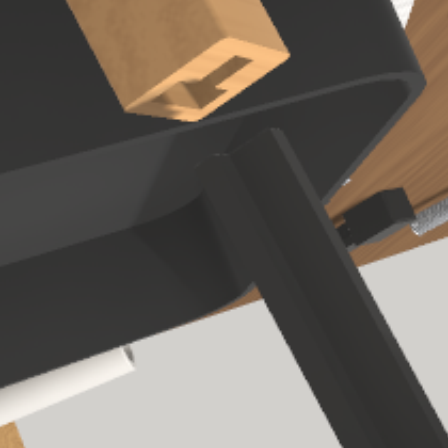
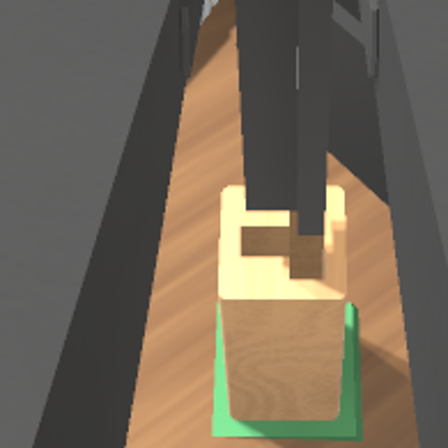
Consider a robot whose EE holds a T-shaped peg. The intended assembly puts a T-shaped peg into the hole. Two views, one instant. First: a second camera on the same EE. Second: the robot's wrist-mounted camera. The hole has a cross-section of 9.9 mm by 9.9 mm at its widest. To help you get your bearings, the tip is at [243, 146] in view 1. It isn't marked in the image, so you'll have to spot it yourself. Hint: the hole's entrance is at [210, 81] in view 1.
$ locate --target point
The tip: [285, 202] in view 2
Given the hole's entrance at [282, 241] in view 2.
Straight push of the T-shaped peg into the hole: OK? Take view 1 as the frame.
Yes. It's lined up and straight, so push it straight in.
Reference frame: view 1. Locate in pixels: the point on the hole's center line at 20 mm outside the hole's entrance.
[294, 238]
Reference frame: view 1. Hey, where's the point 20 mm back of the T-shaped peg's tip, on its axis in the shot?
[329, 304]
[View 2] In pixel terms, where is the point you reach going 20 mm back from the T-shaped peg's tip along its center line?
[284, 101]
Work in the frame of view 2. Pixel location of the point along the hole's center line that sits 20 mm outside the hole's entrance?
[281, 148]
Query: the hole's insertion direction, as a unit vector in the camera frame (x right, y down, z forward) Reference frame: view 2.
[0.00, 0.66, 0.75]
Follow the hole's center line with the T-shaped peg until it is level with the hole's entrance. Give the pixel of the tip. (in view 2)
[285, 238]
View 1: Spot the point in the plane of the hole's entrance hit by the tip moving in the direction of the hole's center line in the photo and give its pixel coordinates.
[209, 83]
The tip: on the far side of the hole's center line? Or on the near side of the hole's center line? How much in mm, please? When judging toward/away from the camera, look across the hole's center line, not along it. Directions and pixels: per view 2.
0.3 mm to the far side
